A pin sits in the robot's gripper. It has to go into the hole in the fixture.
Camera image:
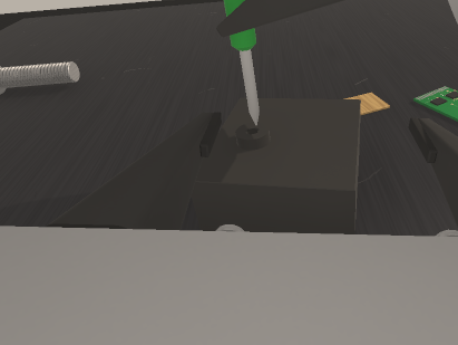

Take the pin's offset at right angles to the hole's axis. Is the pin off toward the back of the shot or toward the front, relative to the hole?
Toward the back
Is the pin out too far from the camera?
Yes
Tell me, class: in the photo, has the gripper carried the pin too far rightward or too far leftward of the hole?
It has carried it too far rightward.
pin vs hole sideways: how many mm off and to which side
2.1 mm, right
